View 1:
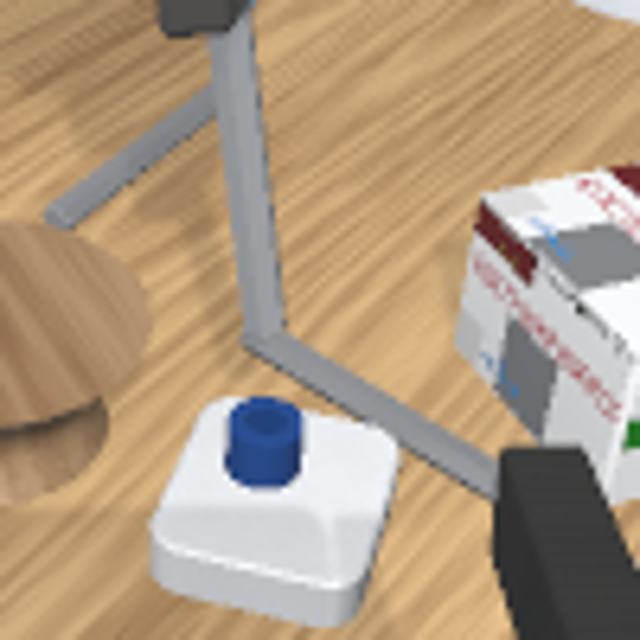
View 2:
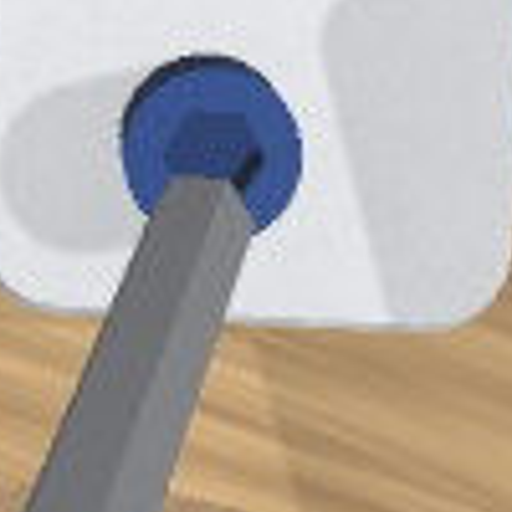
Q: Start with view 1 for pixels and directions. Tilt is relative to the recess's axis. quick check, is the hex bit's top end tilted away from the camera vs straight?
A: yes

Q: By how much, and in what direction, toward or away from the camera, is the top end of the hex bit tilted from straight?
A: 13.7° away from the camera

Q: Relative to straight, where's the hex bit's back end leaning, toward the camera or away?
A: It's leaning away from the camera.

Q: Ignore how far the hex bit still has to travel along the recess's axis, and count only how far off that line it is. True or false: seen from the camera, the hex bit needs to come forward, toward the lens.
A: True

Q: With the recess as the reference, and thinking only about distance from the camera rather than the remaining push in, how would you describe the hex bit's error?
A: Further from the camera than the target

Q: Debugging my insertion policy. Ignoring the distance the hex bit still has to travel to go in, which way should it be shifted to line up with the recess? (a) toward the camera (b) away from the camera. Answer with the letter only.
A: a

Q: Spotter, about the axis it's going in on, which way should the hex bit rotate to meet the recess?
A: Clockwise

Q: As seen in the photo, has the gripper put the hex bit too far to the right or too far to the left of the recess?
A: It has put it too far to the left.

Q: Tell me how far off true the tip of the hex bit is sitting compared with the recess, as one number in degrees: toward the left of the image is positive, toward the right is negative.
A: -11.0°

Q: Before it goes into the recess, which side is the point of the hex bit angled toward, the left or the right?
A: It's angled toward the right.

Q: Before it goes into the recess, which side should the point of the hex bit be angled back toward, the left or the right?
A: It should be angled back toward the left.
